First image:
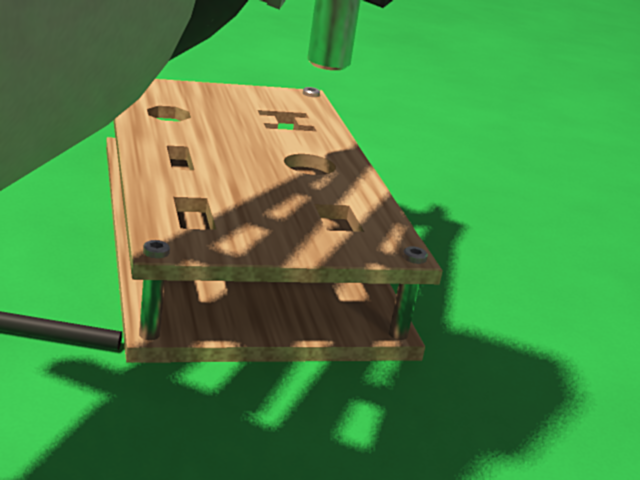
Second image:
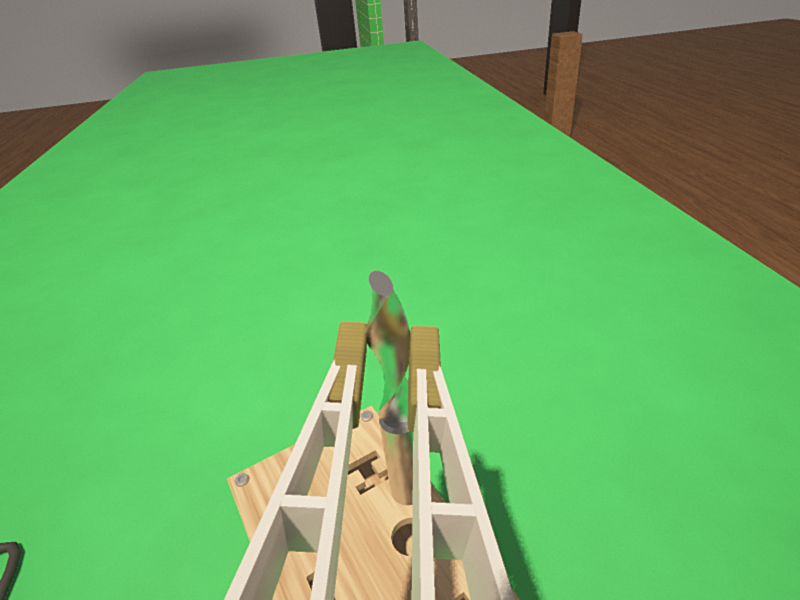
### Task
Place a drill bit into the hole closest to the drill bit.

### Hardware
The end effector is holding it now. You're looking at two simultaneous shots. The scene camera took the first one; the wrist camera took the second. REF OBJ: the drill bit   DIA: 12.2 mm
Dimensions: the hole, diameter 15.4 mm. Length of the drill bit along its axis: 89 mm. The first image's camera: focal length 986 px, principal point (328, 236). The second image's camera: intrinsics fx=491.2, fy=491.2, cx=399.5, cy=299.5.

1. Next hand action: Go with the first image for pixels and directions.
It's lined up and straight, so slide it straight in.
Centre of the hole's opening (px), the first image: (309, 164)
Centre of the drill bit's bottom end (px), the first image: (328, 65)
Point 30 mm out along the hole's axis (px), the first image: (325, 64)
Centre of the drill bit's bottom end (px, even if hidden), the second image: (408, 491)
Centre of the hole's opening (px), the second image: (410, 536)
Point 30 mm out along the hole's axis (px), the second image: (405, 491)
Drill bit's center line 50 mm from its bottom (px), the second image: (395, 393)
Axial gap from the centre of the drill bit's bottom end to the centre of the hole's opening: 30 mm
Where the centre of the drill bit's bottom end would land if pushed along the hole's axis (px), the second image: (413, 536)
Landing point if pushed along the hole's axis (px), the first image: (313, 164)
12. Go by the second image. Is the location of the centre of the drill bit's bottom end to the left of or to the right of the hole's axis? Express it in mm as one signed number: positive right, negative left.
1
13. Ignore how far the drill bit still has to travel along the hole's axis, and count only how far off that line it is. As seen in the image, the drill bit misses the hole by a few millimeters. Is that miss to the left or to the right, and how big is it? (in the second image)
To the right, 1 mm
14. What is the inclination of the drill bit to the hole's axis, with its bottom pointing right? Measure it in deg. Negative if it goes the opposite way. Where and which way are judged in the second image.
0.5
